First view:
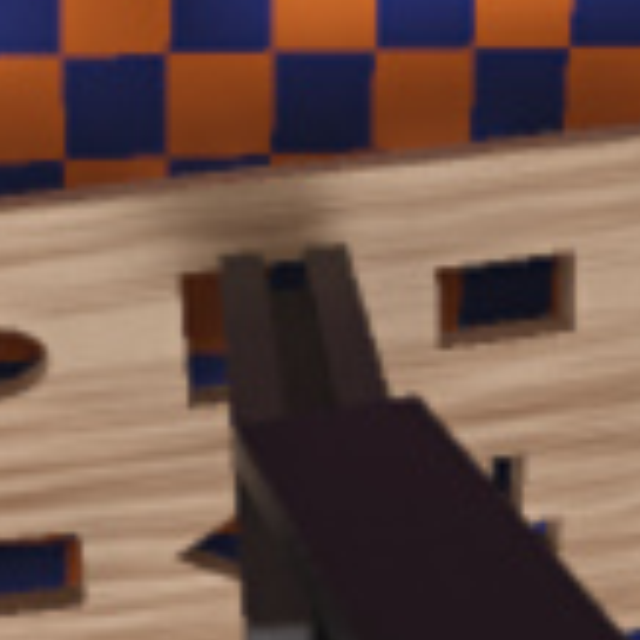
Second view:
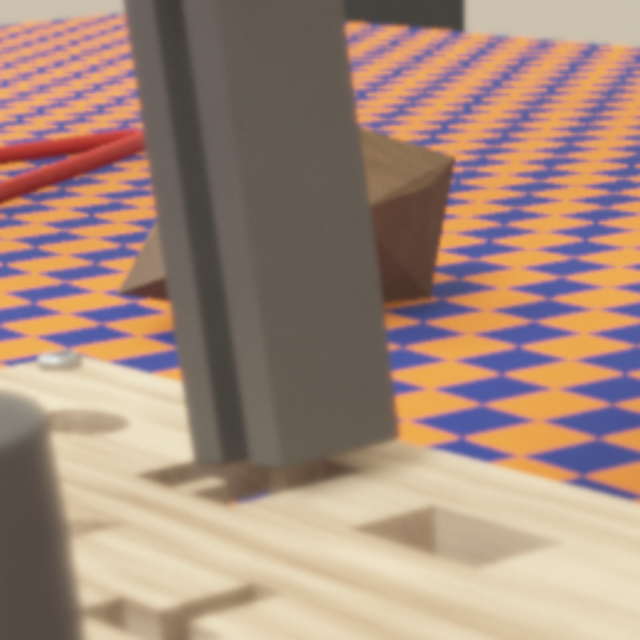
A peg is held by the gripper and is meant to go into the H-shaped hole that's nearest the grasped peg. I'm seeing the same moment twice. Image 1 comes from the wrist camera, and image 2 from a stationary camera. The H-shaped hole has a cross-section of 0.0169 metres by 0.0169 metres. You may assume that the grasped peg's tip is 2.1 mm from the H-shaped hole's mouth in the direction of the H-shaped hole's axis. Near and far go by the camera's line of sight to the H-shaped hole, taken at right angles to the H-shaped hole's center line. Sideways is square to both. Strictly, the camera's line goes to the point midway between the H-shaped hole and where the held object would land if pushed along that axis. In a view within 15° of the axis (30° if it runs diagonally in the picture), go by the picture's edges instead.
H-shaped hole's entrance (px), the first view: (254,333)
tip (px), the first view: (286,308)
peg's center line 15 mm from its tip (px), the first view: (295,358)
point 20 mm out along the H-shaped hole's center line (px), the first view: (287,399)
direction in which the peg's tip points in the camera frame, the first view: [0.08, -0.29, 0.95]
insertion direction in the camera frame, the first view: [-0.06, -0.27, 0.96]
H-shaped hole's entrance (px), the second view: (249,472)
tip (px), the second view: (297,451)
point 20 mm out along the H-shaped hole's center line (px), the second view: (236,274)
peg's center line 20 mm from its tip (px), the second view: (268,250)
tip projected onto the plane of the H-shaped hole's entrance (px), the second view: (298,472)
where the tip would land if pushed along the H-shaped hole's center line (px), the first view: (283,302)
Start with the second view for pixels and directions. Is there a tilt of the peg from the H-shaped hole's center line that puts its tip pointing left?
no
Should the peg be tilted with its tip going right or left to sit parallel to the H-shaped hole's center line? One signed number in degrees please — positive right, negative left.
-5
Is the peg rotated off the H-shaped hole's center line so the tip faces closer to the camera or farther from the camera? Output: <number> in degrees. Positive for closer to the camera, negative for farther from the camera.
6
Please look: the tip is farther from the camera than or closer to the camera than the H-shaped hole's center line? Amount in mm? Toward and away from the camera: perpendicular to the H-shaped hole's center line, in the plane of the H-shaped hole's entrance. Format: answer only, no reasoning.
1 mm closer
